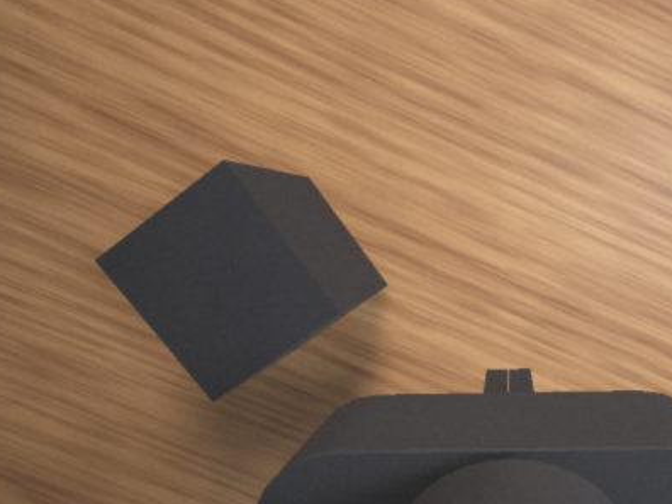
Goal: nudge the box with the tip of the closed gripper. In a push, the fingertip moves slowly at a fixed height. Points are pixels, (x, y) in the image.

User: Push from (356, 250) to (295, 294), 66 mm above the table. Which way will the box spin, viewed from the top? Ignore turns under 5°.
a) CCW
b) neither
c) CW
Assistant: c

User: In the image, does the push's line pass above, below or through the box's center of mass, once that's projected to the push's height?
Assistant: Below it

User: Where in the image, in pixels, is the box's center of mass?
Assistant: (267, 274)

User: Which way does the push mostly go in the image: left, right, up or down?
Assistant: left
